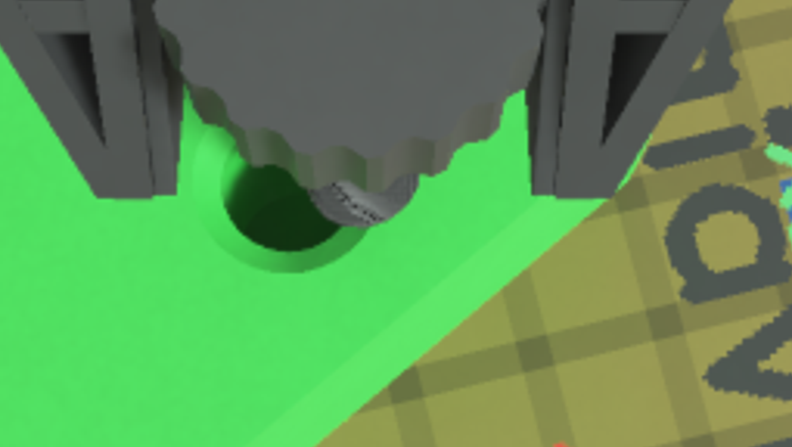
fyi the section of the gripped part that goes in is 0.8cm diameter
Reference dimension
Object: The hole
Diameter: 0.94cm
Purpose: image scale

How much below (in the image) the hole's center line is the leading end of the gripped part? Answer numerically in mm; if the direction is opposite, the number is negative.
0.0
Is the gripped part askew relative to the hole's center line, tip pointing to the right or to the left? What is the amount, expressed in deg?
0°
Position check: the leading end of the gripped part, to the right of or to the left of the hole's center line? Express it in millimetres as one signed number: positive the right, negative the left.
5.0
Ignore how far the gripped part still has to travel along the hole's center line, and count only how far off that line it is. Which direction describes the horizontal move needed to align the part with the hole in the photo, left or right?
Left
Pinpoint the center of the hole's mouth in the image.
(288, 179)
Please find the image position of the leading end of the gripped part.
(361, 171)
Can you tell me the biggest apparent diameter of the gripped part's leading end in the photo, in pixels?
115
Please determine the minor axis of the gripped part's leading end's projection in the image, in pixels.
111
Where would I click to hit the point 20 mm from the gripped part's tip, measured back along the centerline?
(358, 96)
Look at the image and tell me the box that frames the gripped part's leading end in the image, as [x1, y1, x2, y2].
[304, 115, 418, 227]
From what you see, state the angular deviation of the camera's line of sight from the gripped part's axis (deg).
12
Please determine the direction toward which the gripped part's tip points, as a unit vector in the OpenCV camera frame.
[0.00, 0.19, 0.98]
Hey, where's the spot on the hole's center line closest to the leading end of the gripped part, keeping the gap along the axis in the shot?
(286, 170)
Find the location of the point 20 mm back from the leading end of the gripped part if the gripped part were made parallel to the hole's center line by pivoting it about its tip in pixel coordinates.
(360, 95)
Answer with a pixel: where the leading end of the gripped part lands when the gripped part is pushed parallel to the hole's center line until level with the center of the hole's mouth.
(361, 179)
